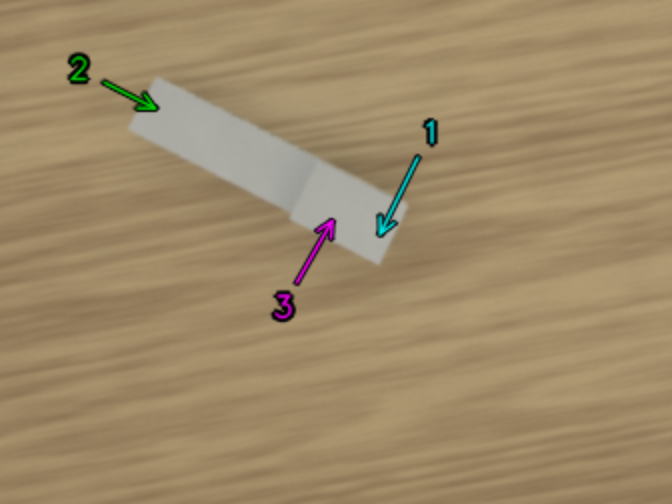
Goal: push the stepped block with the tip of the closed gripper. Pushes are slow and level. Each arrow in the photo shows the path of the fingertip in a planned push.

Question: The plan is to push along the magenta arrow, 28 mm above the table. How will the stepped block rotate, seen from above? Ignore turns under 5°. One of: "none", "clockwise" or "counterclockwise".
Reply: counterclockwise

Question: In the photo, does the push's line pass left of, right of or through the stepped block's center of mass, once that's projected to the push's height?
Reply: Right of it

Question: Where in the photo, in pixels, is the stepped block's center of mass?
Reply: [291, 178]

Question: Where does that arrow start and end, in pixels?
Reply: From [296, 283] to [332, 220]
